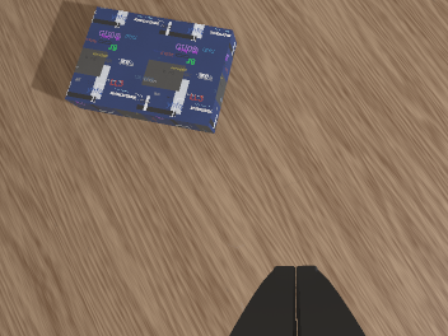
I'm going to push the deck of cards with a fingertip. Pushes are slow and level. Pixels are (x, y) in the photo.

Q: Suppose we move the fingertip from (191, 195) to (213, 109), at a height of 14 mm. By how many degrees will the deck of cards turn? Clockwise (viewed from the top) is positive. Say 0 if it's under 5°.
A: -12
